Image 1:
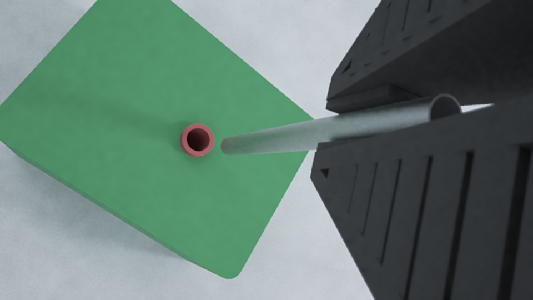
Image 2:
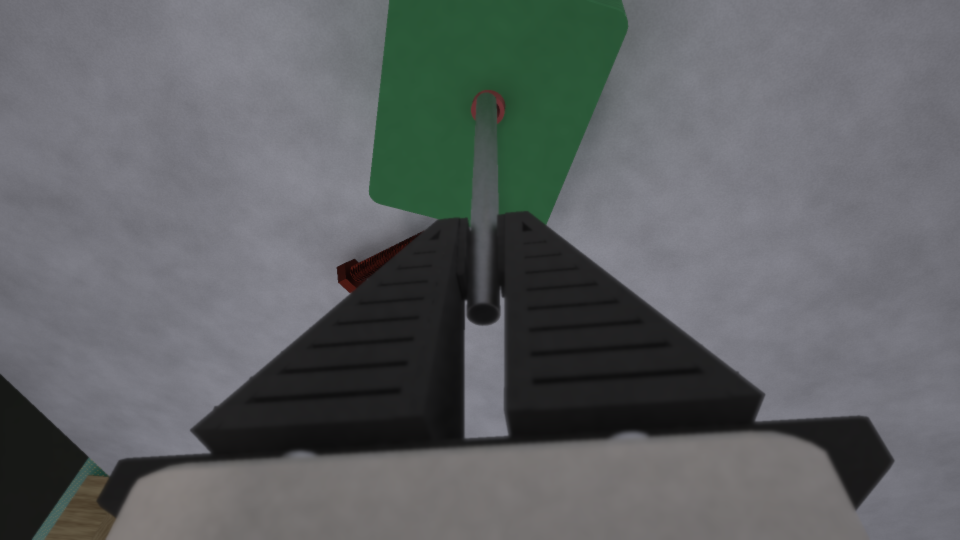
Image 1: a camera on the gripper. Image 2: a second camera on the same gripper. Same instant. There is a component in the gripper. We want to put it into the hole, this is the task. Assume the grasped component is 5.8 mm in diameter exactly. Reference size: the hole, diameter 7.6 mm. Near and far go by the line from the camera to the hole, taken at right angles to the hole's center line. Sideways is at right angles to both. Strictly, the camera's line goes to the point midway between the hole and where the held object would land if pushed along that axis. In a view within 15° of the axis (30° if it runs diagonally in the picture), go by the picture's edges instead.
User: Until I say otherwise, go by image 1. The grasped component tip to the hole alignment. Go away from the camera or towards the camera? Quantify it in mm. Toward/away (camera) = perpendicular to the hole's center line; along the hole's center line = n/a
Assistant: 4.9 mm towards

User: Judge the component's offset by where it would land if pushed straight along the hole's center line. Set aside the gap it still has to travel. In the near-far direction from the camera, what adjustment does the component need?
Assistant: Move it nearer the camera.

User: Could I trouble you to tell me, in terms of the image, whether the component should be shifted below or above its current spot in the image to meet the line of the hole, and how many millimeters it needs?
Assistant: Above, 5.9 mm

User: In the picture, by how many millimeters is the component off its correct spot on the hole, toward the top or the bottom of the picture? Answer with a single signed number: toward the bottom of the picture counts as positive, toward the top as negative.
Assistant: +5.9 mm

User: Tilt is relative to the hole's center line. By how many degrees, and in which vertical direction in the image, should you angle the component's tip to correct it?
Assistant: 4° down

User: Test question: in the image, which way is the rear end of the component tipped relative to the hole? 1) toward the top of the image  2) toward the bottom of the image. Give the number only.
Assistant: 2

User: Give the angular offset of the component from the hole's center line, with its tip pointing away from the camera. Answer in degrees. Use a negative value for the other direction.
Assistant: 3

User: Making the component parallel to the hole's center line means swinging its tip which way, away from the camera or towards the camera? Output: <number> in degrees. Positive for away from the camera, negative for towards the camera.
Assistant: -3

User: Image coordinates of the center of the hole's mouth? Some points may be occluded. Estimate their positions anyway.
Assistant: (198, 139)

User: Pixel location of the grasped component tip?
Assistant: (229, 146)

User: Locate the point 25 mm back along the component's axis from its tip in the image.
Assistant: (261, 141)

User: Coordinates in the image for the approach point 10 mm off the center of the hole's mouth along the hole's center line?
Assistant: (207, 134)

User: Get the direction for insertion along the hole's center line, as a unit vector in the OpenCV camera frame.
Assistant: [-0.42, 0.12, 0.90]

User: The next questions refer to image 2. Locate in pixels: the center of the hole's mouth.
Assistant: (487, 111)

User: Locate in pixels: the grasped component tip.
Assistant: (486, 102)

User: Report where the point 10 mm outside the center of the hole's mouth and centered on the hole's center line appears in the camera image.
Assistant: (484, 126)

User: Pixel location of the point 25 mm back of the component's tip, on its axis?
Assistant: (485, 146)

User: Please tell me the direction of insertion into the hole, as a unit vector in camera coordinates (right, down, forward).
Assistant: [0.10, -0.67, 0.73]

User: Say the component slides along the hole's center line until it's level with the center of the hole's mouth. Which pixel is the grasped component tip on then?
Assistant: (489, 87)

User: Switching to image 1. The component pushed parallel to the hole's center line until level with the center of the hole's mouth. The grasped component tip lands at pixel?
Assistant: (219, 150)
